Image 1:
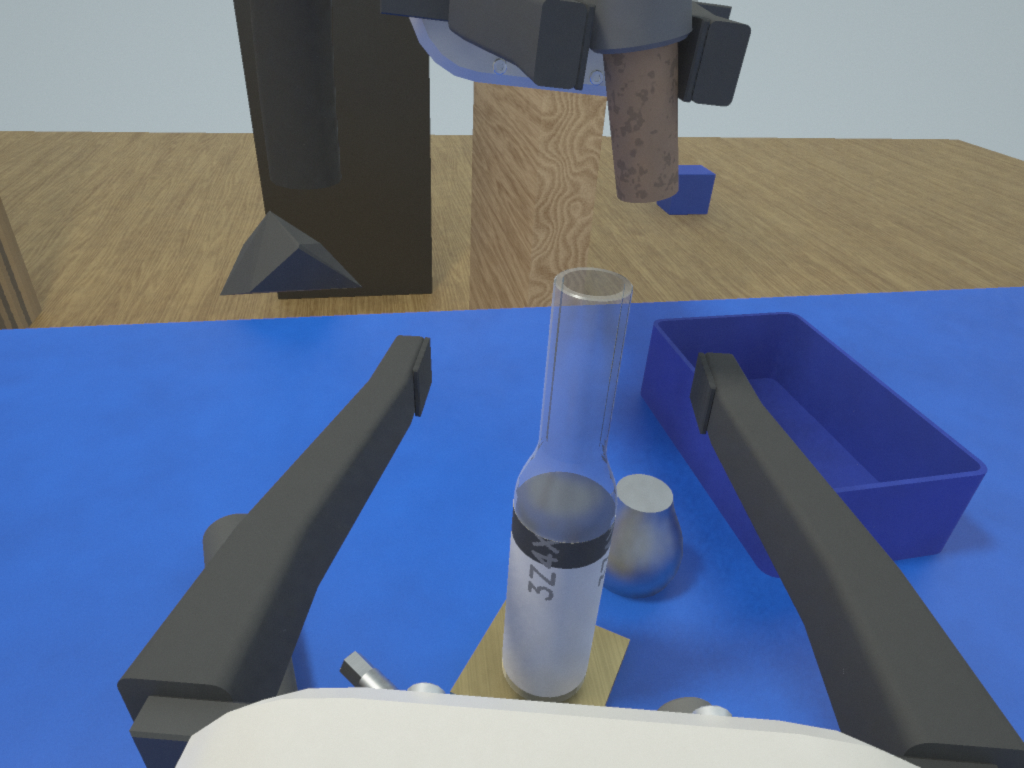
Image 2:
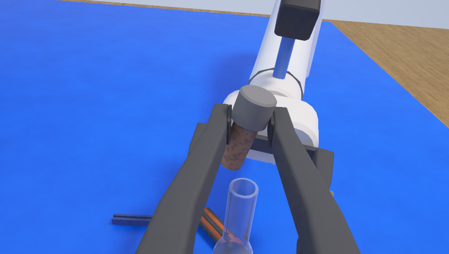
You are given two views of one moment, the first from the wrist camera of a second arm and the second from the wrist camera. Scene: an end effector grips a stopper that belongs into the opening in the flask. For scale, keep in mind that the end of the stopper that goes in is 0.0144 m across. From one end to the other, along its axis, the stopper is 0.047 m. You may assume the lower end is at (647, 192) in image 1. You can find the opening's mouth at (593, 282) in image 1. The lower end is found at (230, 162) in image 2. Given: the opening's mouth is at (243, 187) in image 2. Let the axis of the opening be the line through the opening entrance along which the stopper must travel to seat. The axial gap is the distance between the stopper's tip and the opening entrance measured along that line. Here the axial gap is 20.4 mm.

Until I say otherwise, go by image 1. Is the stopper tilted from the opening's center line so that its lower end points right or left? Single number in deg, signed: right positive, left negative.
12
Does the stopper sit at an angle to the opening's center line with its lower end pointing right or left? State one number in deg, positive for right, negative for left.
12
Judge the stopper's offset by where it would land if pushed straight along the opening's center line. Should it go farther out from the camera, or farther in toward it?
Farther in toward the camera, 6 mm.
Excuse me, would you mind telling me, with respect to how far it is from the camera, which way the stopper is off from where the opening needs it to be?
Too far from the camera
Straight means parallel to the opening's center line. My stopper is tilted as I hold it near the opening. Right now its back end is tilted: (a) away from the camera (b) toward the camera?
b
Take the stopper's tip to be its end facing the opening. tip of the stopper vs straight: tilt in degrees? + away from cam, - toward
+3°
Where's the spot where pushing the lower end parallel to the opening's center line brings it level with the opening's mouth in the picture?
(633, 277)
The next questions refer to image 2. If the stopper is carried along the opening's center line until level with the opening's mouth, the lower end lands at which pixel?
(227, 188)
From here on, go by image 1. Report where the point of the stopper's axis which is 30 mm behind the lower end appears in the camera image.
(639, 42)
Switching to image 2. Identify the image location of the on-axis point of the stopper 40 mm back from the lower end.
(254, 105)
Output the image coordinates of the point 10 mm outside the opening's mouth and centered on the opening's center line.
(245, 174)
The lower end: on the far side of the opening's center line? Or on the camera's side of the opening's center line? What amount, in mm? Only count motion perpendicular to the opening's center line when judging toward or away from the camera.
camera's side, 4 mm
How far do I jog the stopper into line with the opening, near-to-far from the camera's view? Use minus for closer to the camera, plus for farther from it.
+4 mm
